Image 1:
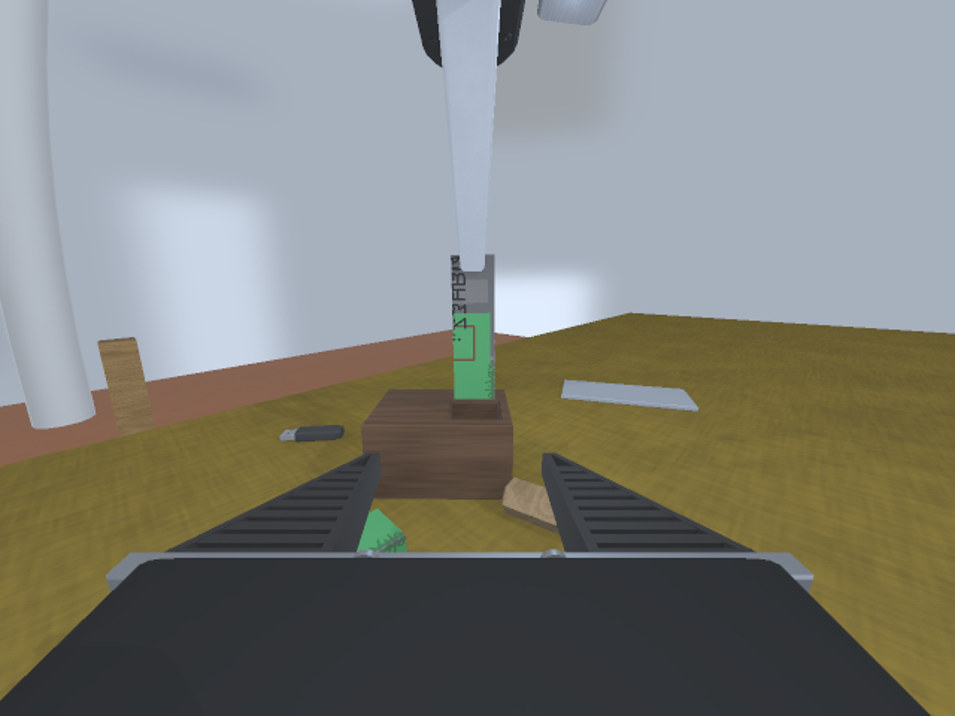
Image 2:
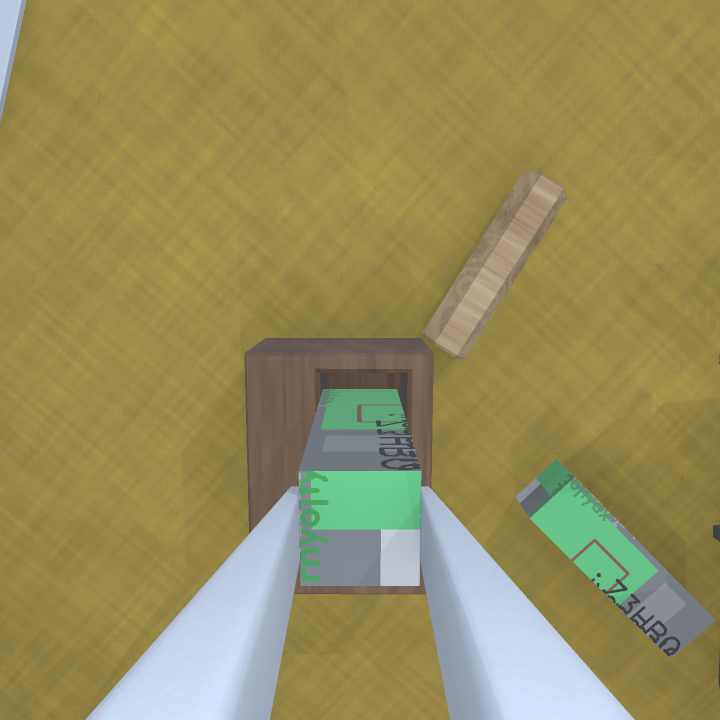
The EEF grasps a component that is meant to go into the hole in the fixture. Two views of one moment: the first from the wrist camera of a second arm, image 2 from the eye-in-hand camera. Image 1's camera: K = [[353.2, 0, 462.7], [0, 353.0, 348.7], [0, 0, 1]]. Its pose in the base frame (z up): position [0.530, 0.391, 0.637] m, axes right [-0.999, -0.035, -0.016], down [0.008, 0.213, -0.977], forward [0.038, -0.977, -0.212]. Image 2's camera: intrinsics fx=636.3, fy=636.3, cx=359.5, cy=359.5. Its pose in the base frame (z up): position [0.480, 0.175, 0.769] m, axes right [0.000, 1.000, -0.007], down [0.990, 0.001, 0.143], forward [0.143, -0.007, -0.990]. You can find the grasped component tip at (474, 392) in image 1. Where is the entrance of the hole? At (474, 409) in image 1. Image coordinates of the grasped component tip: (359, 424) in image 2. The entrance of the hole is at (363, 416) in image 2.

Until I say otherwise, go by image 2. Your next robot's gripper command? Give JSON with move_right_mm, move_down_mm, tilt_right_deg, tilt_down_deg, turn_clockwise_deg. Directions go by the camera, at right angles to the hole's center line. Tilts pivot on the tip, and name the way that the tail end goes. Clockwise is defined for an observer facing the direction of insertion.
{"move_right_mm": 1.2, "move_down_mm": 0.0, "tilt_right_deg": 0, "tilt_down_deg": 0, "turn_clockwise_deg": 0}
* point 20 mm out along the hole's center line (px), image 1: (474, 379)
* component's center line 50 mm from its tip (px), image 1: (473, 315)
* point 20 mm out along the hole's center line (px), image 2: (363, 431)
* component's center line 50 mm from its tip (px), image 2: (359, 472)
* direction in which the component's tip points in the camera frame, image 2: [0.00, -0.15, 0.99]
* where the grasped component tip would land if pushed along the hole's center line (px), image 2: (360, 416)
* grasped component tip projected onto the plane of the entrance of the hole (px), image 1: (474, 408)
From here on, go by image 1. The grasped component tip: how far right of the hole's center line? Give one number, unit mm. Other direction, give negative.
0.0
